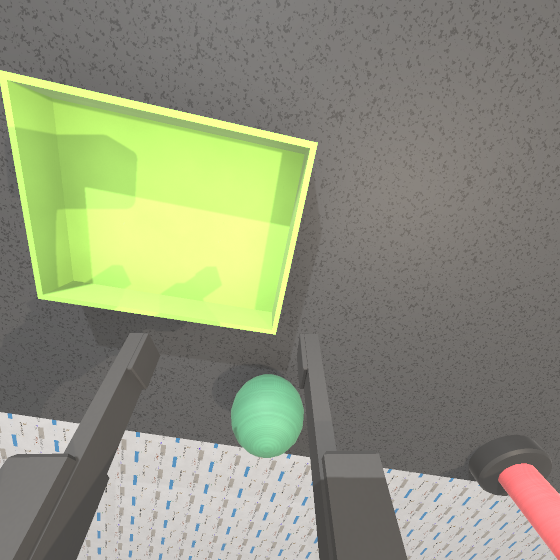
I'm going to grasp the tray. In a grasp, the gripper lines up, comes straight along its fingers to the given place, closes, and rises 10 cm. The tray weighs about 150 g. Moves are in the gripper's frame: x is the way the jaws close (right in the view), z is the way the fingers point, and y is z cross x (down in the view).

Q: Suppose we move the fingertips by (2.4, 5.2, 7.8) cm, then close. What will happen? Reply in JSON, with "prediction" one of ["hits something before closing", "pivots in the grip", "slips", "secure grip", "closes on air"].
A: {"prediction": "secure grip"}

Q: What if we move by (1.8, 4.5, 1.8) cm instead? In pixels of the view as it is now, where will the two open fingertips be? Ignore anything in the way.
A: (217, 361) and (318, 361)

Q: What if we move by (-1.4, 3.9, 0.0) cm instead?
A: (150, 384) and (267, 384)

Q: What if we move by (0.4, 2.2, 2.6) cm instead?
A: (190, 328) and (299, 329)

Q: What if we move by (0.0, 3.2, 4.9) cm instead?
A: (195, 310) and (289, 311)
